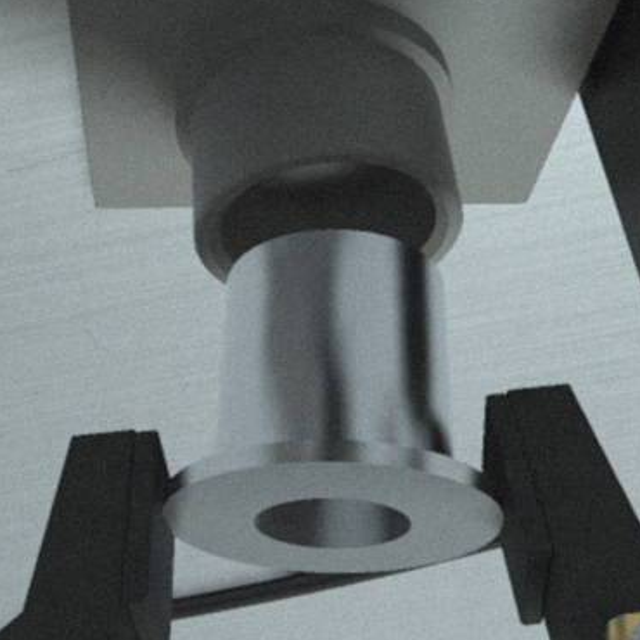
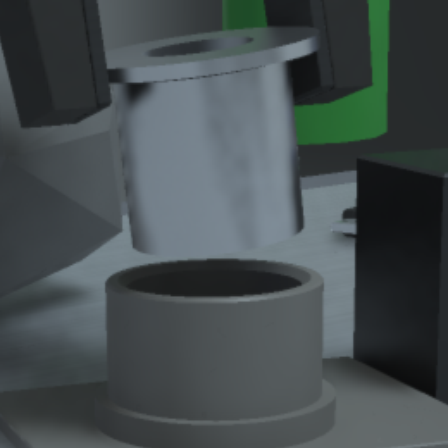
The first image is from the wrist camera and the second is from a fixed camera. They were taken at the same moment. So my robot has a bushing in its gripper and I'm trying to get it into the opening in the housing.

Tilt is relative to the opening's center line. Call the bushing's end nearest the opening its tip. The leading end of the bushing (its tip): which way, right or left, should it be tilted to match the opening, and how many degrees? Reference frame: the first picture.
Left, 6.5°

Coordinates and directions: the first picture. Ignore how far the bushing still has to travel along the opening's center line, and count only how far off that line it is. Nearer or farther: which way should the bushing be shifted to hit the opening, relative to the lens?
Nearer

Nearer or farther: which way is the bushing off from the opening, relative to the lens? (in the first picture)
Farther

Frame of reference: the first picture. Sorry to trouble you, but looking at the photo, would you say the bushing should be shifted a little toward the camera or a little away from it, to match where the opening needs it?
toward
